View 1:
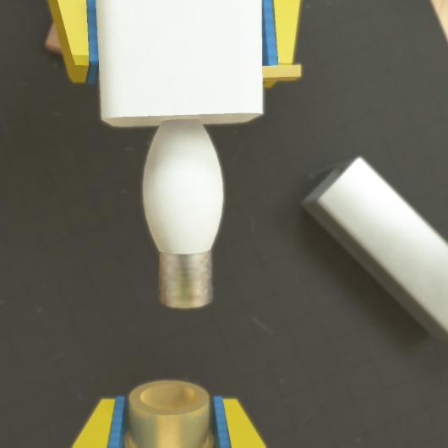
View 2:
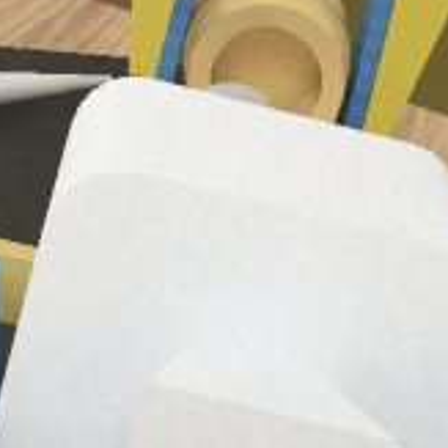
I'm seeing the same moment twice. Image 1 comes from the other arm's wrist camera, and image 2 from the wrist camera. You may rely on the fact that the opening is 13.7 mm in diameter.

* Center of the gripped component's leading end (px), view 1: (186, 300)
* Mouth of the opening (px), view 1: (169, 396)
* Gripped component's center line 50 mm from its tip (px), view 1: (179, 84)
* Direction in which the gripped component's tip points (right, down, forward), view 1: [0.03, 0.99, 0.12]
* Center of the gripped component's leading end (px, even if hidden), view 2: (228, 138)
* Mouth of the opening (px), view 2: (266, 81)
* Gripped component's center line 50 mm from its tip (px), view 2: (236, 329)
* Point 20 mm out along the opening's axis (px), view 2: (265, 132)
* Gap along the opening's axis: 23.1 mm
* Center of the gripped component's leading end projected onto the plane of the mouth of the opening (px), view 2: (232, 79)
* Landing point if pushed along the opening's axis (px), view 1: (185, 394)
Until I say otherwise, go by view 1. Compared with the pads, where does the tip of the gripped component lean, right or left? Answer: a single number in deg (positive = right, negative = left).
1.3
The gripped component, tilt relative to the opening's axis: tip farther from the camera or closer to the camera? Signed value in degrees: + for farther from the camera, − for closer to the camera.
1.4
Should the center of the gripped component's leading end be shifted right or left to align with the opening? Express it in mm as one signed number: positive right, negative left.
-4.0
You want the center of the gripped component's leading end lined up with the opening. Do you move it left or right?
Left
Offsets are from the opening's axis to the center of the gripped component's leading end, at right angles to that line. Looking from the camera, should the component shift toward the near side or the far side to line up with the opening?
Near side
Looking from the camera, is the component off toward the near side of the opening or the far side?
Far side
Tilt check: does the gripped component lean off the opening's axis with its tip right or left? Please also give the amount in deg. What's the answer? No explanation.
Right, 1.8°
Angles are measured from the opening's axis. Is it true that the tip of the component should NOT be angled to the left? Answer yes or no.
no
